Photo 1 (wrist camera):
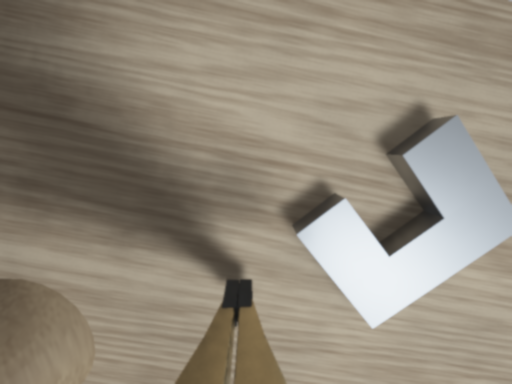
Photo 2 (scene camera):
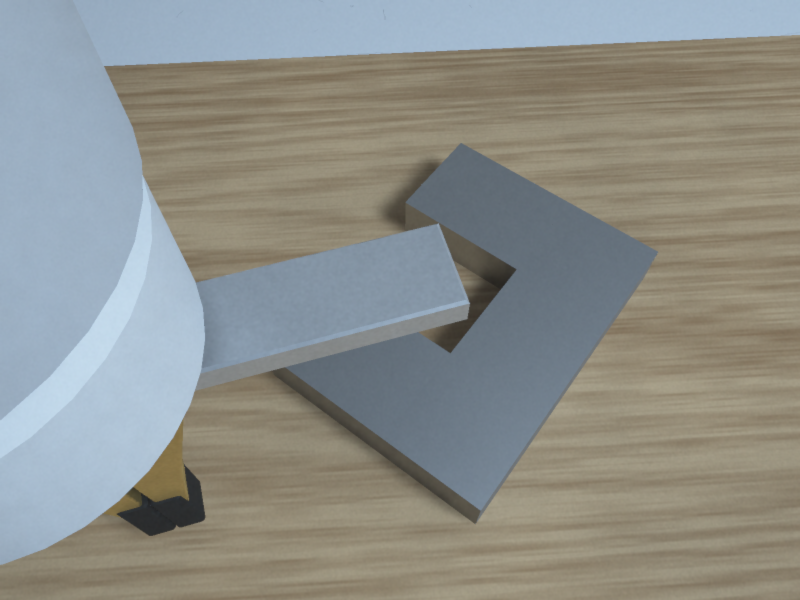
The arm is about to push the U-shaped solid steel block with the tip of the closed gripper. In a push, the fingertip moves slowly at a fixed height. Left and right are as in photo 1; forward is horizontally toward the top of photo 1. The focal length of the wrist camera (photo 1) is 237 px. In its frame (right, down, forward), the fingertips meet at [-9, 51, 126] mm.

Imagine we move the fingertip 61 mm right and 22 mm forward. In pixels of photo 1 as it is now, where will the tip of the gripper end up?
[356, 248]

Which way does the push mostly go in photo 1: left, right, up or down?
right

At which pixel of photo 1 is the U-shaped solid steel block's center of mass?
[405, 231]

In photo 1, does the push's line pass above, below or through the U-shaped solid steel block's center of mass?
Through it

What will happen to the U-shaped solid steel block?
It slides along with almost no turn.
